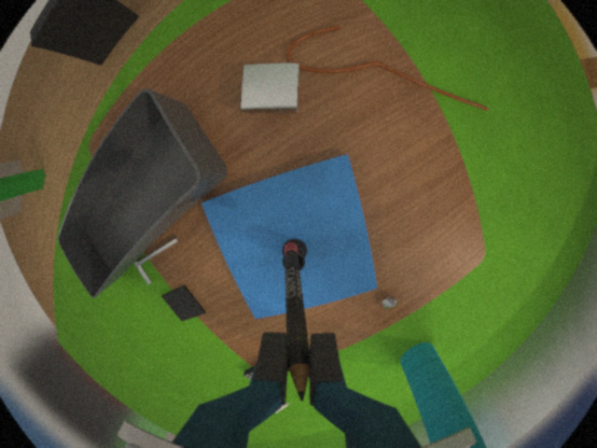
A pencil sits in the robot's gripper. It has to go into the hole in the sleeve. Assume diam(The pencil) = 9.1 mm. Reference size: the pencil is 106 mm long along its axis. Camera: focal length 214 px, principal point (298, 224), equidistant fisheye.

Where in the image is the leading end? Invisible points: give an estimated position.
(290, 247)
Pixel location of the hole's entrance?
(293, 262)
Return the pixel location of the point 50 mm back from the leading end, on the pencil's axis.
(293, 294)
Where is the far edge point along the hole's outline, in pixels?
(292, 271)
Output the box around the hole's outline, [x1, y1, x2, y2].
[283, 253, 303, 271]
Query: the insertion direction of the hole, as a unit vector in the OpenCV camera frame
[0.01, -0.29, 0.96]
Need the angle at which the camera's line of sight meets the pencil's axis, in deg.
29.2 degrees
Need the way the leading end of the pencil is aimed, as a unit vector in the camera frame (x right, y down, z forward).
[-0.06, -0.39, 0.92]
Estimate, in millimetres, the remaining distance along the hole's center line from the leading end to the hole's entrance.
12 mm
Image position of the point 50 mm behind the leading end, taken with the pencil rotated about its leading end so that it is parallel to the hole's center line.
(285, 286)
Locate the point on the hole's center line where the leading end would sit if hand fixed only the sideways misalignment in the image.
(293, 270)
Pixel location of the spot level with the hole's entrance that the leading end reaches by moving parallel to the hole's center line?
(291, 241)
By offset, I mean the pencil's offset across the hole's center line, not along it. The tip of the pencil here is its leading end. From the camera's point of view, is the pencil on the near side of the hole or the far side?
The near side.
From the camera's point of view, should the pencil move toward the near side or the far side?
Toward the far side.
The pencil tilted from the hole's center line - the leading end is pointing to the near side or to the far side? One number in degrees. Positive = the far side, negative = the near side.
-5.7
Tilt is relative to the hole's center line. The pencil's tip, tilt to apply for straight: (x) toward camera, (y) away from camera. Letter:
y
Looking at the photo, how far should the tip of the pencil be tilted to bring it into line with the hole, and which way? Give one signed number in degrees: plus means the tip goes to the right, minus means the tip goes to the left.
5.0°
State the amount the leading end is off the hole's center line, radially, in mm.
18 mm
